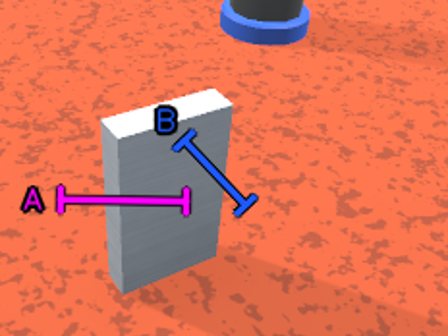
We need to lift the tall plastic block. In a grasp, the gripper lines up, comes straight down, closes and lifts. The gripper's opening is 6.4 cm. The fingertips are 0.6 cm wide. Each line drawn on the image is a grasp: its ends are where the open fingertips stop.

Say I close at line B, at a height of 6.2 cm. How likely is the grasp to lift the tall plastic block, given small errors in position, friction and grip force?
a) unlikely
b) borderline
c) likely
c
